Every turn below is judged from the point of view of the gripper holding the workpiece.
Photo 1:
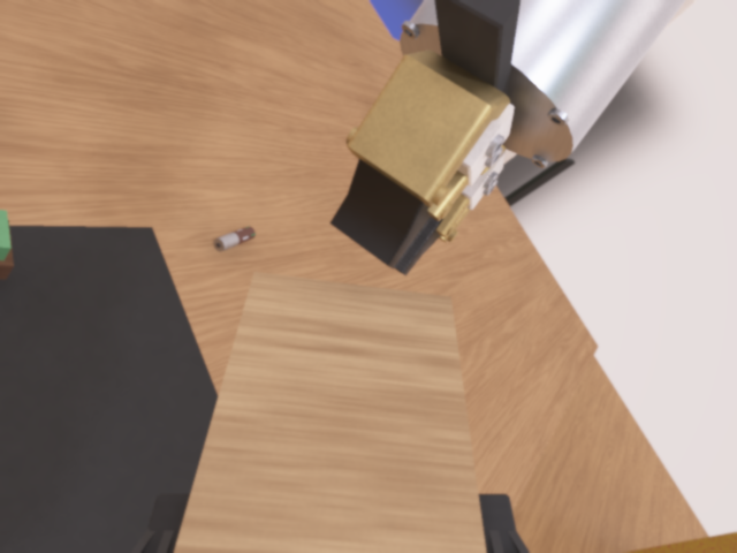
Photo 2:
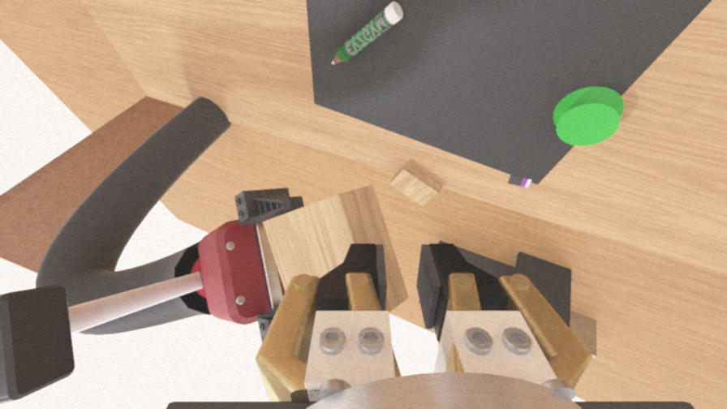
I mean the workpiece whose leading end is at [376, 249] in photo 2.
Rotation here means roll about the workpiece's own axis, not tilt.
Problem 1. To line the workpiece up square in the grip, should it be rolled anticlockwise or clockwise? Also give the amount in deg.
8° anticlockwise
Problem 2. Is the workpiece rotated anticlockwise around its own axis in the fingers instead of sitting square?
no
